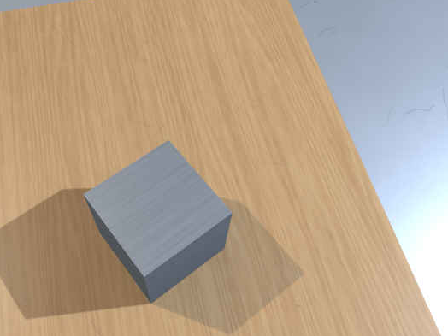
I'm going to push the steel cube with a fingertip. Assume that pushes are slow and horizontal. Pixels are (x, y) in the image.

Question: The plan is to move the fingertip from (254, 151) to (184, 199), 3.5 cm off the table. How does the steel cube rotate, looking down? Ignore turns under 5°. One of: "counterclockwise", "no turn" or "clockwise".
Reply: no turn
